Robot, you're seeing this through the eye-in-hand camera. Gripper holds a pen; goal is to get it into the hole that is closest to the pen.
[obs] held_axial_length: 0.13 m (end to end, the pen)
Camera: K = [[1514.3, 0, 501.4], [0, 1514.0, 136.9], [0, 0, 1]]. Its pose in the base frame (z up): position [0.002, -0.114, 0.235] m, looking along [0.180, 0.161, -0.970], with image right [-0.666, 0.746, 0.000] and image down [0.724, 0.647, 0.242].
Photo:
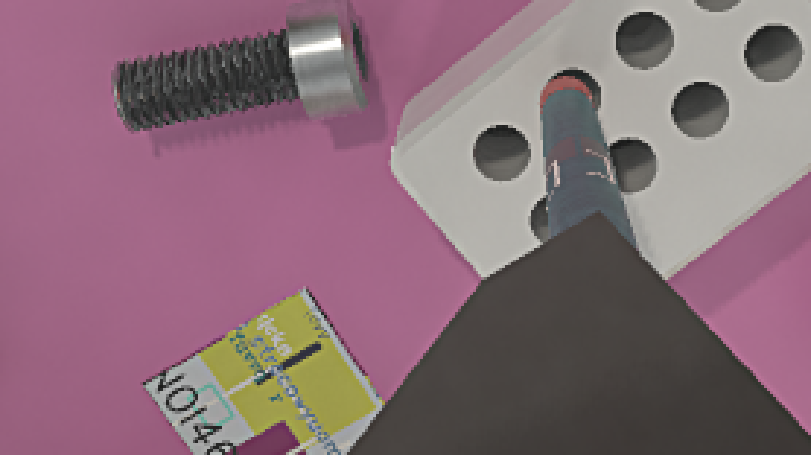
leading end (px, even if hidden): [565, 101]
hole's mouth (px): [572, 97]
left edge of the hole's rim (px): [543, 97]
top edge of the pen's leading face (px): [565, 82]
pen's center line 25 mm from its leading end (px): [571, 132]
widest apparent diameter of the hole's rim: 59 px
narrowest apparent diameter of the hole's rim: 57 px
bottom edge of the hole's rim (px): [572, 126]
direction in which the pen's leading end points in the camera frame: [0.01, -0.18, 0.98]
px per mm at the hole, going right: 7.0
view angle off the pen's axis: 9 degrees

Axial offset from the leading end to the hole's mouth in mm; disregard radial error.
Hard to tell when looking along the axis: about 0 to 9 mm. A side view would help.
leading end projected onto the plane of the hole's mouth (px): [564, 98]
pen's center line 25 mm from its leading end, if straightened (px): [573, 145]
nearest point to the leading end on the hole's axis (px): [573, 101]

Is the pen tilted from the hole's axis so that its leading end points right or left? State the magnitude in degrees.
right, 1 degree

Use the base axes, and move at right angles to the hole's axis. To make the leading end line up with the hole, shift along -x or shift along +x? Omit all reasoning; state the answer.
-x

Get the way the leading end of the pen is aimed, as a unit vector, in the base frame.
[0.04, 0.05, -1.00]

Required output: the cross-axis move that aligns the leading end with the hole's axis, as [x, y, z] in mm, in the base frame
[-0.8, 0.7, 0.0]

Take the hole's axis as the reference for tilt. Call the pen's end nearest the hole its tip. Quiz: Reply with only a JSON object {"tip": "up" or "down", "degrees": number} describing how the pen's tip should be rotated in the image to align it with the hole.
{"tip": "up", "degrees": 4}

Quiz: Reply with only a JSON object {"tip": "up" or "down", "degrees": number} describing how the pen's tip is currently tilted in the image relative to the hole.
{"tip": "down", "degrees": 4}

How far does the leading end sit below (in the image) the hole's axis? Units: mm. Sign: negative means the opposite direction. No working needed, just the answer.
0

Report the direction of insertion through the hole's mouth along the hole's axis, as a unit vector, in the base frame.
[0.00, 0.00, -1.00]
